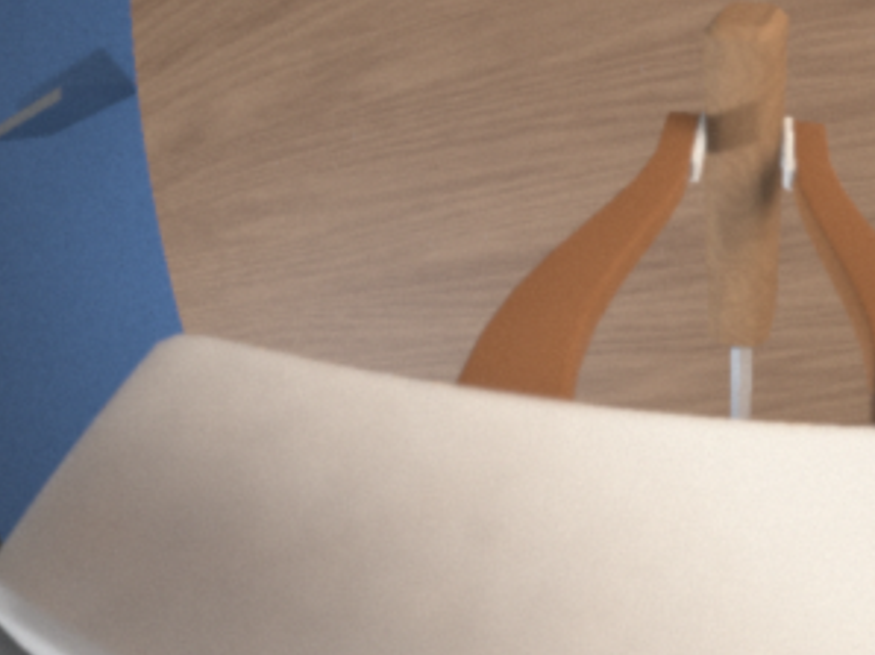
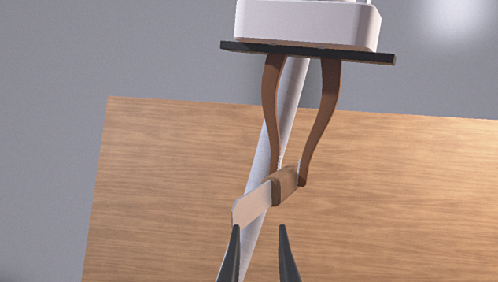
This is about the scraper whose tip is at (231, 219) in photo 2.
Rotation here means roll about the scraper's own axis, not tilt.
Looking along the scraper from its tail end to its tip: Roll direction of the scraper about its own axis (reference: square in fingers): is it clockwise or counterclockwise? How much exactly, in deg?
Clockwise, 9°
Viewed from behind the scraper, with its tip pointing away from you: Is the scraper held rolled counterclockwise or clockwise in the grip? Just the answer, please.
Clockwise
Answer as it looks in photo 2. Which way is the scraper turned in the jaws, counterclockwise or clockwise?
Counterclockwise
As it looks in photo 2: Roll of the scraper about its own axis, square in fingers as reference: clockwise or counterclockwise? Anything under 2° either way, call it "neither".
Counterclockwise
